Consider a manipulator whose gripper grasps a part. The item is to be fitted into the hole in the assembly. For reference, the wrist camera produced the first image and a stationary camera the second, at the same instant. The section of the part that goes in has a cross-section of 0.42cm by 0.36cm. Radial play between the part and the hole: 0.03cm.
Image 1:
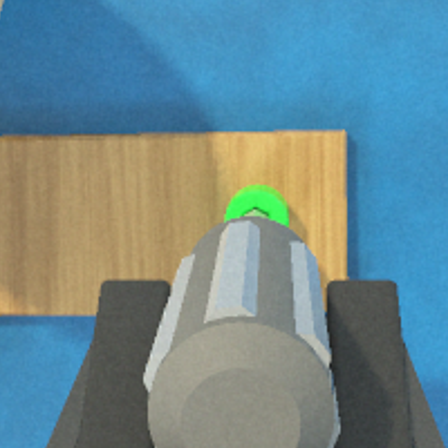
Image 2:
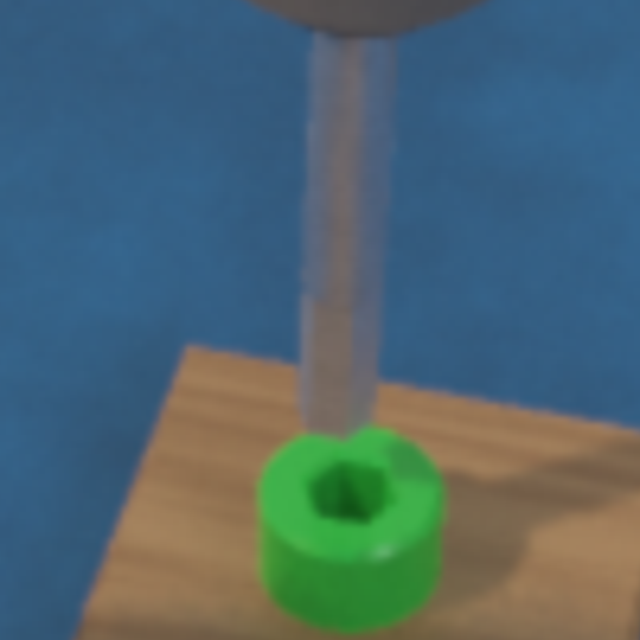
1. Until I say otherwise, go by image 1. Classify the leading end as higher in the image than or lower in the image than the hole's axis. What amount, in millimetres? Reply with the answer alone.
1 mm higher

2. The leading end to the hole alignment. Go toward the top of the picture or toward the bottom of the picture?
down

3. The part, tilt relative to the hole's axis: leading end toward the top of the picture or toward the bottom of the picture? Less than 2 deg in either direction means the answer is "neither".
neither

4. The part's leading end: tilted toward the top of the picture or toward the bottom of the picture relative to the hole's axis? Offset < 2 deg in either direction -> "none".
none

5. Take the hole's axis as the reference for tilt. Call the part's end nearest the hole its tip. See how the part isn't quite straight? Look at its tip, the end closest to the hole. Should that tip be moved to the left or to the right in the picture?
Right
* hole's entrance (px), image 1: x=256, y=222
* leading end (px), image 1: x=255, y=222
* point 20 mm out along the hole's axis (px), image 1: x=250, y=251
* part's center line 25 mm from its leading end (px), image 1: x=252, y=263
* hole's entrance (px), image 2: x=352, y=487
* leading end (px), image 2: x=336, y=417
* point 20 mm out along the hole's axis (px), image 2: x=359, y=218
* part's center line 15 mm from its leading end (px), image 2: x=346, y=207
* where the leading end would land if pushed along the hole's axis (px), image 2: x=334, y=483
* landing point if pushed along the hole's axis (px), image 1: x=256, y=216

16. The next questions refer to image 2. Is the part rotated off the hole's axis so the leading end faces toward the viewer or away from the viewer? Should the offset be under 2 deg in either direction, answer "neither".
neither
